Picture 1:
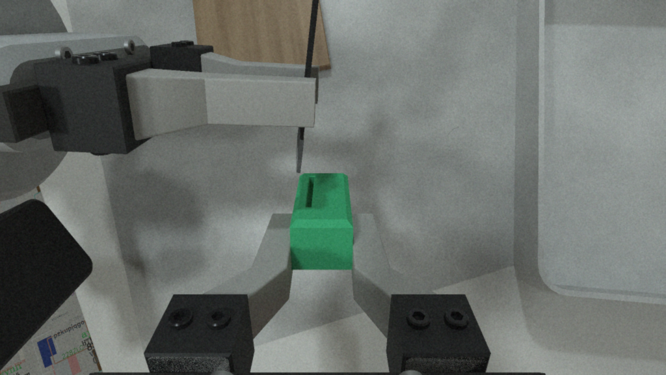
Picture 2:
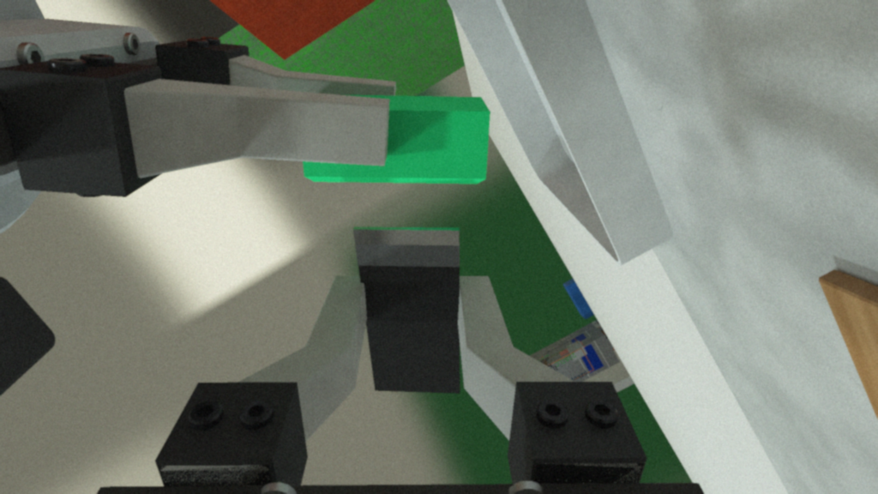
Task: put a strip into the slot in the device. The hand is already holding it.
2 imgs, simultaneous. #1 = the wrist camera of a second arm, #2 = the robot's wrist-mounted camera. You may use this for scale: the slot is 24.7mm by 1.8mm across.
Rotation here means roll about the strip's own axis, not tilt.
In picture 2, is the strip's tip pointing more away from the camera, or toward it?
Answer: Toward

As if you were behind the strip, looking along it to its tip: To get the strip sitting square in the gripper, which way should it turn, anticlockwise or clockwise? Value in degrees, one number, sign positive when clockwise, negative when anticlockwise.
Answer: +5

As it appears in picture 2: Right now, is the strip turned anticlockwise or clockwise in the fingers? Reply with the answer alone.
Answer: Clockwise
